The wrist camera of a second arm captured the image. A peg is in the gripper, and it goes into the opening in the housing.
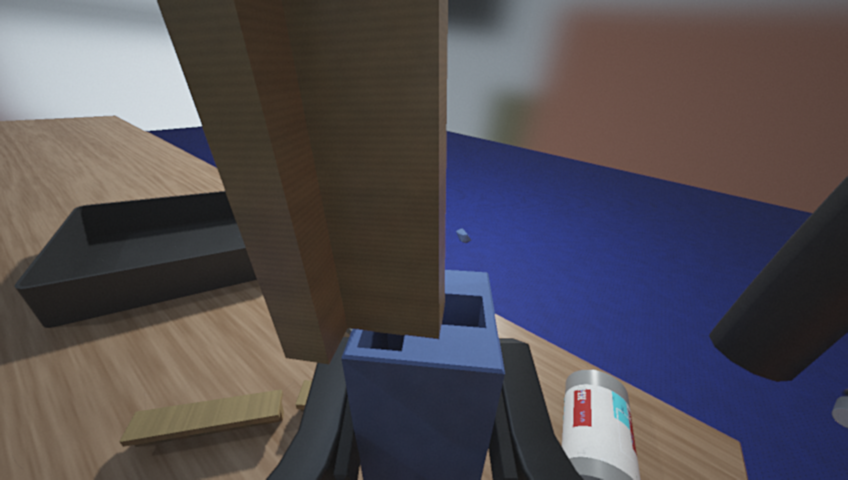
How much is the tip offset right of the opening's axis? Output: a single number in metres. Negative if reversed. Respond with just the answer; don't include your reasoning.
-0.007
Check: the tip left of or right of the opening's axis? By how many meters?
left, 0.007 m
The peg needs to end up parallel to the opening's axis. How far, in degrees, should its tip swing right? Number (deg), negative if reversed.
-2
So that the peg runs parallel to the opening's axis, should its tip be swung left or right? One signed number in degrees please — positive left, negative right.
2
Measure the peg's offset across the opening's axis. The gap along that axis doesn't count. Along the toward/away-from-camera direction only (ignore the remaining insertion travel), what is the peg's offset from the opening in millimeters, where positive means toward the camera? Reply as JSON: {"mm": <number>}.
{"mm": 6}
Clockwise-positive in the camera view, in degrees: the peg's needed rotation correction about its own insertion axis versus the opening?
-5°
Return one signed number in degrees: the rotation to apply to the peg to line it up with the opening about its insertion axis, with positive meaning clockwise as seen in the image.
-5
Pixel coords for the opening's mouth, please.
(427, 306)
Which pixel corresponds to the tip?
(378, 315)
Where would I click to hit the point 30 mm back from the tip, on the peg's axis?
(347, 74)
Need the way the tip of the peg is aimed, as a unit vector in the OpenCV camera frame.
[0.04, 0.88, 0.48]
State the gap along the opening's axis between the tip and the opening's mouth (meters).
0.004 m
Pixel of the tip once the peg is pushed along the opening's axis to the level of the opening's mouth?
(380, 337)
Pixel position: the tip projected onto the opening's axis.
(427, 286)
